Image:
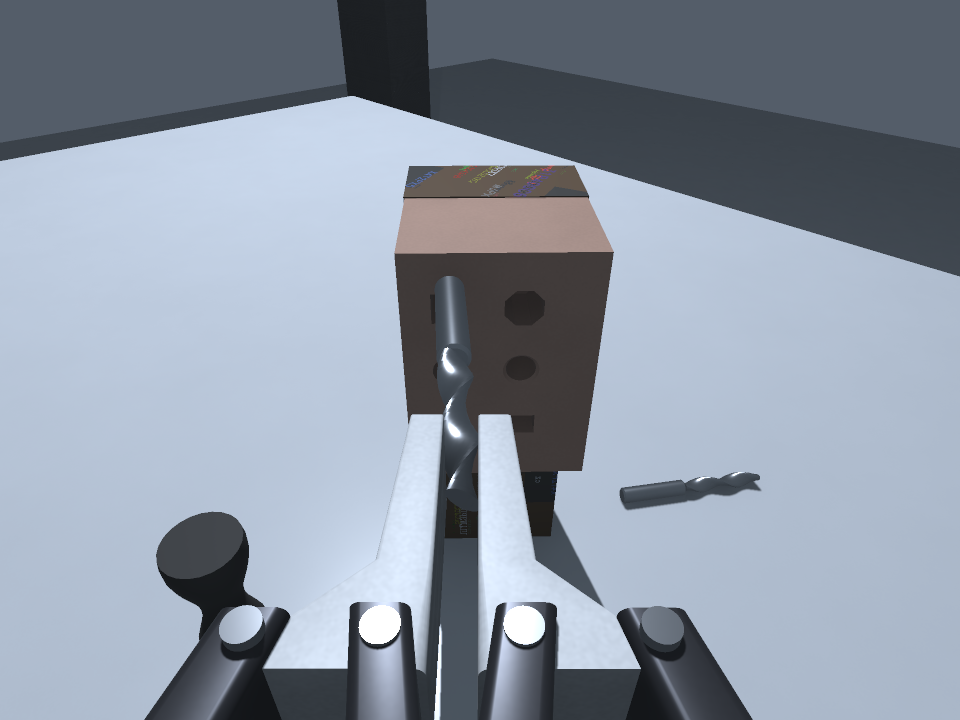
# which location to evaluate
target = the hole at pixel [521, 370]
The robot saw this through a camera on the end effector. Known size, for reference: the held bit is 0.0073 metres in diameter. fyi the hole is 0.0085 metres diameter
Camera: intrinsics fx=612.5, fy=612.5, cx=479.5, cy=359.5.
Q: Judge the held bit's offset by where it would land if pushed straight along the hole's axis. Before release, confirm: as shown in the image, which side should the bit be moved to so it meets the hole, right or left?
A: Right
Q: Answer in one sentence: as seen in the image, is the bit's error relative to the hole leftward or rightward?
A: Its error is leftward.
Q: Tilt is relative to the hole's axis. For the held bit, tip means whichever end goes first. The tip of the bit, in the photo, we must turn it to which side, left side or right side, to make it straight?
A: right
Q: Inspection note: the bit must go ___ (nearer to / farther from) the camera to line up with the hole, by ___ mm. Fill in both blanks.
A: Farther from, 30.4 mm
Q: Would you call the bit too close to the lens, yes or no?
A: Yes
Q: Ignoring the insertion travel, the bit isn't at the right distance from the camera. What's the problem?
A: It's too close to the camera.
